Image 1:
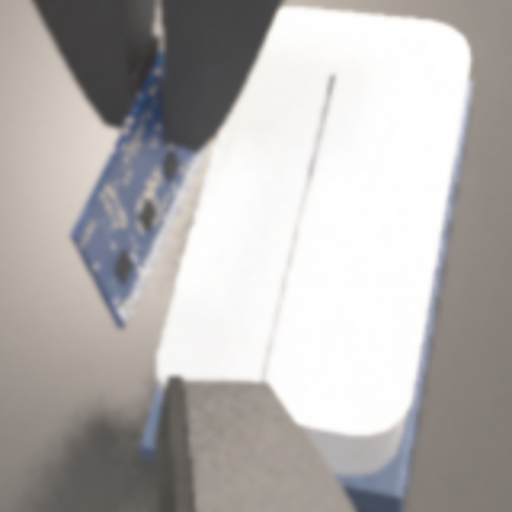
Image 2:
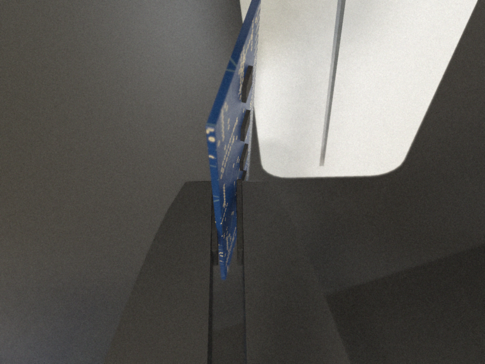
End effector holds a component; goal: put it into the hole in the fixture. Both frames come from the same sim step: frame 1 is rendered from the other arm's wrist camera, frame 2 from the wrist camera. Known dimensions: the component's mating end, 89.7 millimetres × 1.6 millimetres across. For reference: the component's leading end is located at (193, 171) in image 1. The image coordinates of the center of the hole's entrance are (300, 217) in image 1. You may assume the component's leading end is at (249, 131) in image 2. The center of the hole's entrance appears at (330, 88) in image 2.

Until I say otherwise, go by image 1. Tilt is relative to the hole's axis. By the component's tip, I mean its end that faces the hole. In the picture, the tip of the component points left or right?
right
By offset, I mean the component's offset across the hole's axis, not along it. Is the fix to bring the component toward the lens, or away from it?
Toward the lens, 4 mm.
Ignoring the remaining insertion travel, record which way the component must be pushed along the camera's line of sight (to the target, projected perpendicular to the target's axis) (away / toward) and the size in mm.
Toward, 4 mm
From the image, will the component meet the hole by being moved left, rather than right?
No
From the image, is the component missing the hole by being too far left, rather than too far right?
Yes
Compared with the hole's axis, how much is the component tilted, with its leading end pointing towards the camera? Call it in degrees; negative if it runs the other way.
4
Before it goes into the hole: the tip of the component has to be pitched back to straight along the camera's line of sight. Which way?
Away from the lens
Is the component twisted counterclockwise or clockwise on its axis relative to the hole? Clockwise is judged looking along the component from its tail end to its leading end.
clockwise
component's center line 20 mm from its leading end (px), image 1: (172, 113)
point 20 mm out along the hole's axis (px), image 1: (303, 165)
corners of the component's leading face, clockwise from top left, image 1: (251, 37), (257, 37), (128, 321), (121, 320)
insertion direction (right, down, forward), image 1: [0.14, 0.46, 0.88]
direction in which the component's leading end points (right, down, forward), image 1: [0.32, 0.51, 0.80]
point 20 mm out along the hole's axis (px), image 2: (336, 141)
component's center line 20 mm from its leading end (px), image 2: (232, 187)
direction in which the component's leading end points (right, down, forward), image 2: [0.24, -0.85, 0.48]
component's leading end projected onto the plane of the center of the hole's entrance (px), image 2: (250, 95)
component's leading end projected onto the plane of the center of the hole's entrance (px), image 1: (196, 207)
